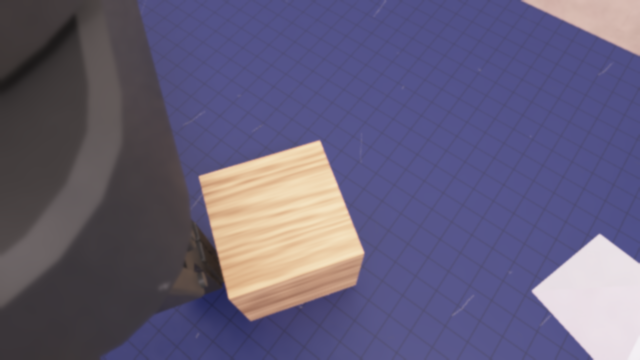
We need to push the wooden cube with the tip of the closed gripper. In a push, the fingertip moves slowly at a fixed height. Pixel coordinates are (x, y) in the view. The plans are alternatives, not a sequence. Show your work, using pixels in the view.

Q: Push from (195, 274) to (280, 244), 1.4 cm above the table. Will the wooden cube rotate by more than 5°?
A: Center of mass: (283, 234)
The line of the push goes through the center of mass.
That leaves almost no lever to turn it.
Answer: No

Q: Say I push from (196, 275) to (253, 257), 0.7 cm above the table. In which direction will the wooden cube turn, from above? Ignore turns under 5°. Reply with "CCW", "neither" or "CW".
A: Center of mass: (283, 234)
The line of the push goes through the center of mass.
That leaves almost no lever to turn it.
Answer: neither

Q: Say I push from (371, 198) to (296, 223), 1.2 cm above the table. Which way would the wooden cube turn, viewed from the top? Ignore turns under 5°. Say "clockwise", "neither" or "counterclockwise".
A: Center of mass: (283, 234)
Looking along the push, its line passes 0.8 cm right of the center of mass.
Pushing on the right turns it counterclockwise.
Answer: counterclockwise
